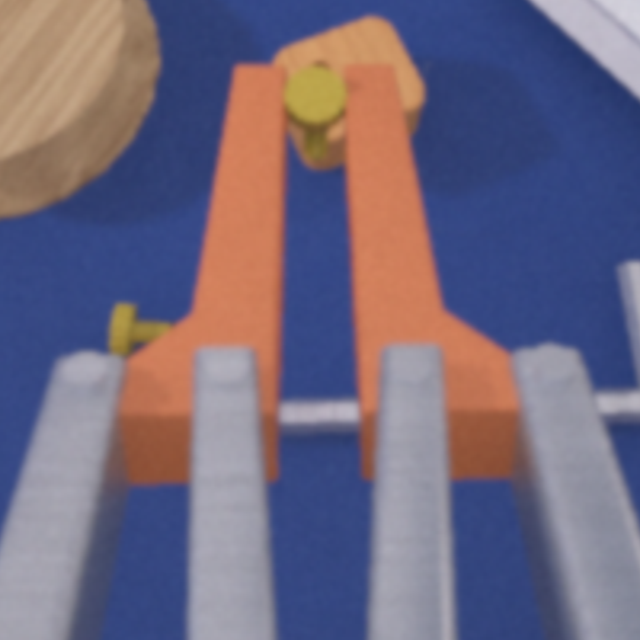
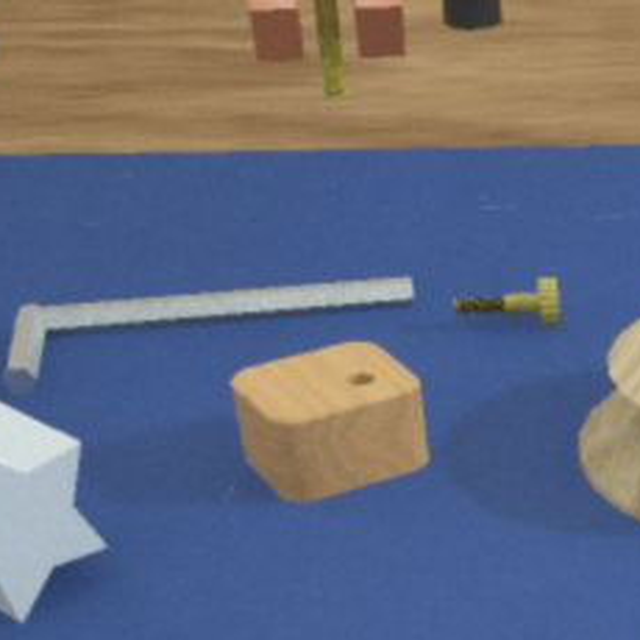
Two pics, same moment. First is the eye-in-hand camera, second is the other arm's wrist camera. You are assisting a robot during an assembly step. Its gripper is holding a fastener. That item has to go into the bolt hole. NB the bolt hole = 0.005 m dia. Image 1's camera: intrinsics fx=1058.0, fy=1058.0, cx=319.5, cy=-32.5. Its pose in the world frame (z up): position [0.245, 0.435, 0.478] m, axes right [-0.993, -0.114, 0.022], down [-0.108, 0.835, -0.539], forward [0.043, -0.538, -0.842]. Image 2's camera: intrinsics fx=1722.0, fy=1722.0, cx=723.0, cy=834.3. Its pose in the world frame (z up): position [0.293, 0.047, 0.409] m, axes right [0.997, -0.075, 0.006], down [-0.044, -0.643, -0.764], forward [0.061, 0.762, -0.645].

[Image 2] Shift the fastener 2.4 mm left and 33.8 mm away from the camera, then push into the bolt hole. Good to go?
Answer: No. That move goes the wrong way. Shift the fastener 2.4 mm left and 33.8 mm toward the camera. Then push it straight in.
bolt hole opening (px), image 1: (320, 70)
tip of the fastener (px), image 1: (316, 149)
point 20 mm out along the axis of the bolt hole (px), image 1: (322, 24)
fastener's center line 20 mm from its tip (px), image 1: (315, 95)
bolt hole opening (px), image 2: (360, 379)
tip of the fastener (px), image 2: (335, 94)
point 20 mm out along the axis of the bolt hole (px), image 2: (345, 267)
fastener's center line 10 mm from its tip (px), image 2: (328, 33)
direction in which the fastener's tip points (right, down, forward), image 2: [-0.03, 0.76, 0.65]
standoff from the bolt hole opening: 37.6 mm
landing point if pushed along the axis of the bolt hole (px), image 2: (363, 301)
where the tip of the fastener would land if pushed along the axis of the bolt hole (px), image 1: (312, 224)
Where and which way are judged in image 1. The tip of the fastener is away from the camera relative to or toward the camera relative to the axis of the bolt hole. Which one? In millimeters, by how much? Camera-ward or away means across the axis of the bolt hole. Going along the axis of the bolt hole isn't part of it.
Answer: toward, 33.9 mm
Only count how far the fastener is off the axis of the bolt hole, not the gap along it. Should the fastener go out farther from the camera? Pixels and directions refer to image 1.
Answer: Yes
